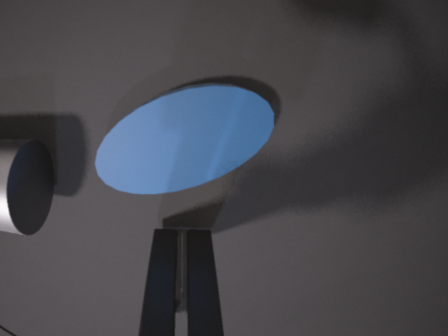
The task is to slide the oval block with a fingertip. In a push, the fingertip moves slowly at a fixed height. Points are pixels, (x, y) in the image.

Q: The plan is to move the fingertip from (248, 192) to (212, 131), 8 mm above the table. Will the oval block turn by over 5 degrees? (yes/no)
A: yes
